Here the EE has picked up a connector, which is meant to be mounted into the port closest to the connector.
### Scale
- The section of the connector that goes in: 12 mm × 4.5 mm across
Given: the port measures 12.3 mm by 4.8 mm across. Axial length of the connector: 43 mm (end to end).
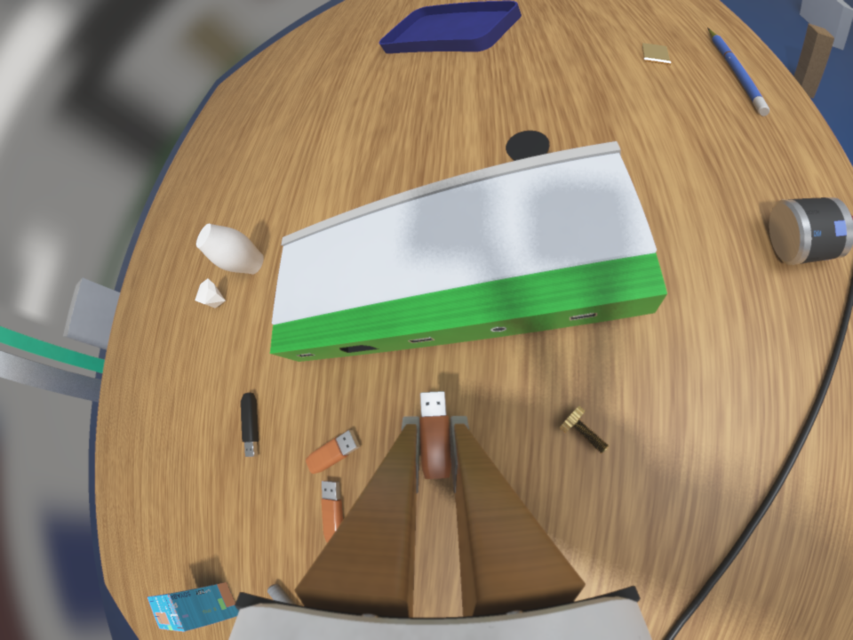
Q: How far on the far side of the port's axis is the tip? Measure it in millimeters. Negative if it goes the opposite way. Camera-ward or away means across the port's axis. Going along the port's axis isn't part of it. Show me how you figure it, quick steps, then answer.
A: Tip at (432, 392), port at (421, 340)
Gap along the axis ≈ 27.9 mm
Pushed straight in, it lands at (431, 338)
Its miss has a component of 1.4 px closer to the camera
Scale that way ≈ 0.5 px/mm
Offset = 1.4 / 0.5 = 2.8 mm
Final answer: -2.8
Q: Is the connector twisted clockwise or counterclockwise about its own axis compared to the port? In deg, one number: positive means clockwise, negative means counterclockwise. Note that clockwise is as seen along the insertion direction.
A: 24
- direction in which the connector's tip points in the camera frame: [-0.05, -0.94, 0.33]
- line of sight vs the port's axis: 75 deg
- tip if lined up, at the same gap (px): (422, 393)
